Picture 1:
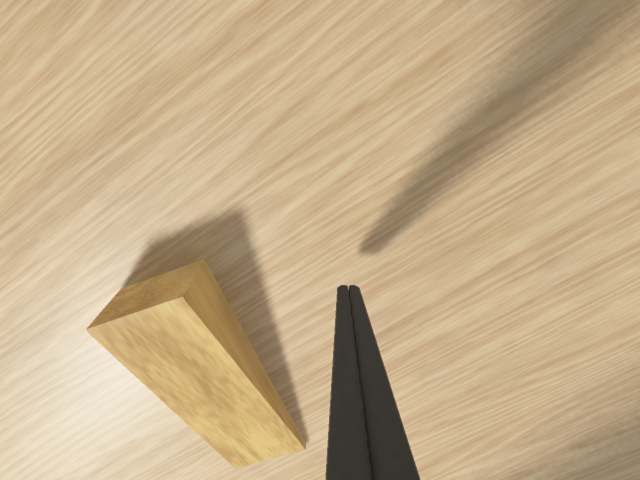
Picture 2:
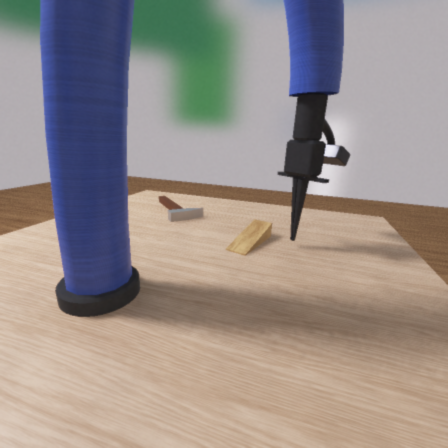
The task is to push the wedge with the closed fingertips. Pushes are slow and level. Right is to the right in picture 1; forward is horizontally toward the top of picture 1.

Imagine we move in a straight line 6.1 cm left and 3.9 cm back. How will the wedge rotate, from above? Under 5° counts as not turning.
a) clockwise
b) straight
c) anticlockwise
b

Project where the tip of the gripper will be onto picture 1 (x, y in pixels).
(198, 370)
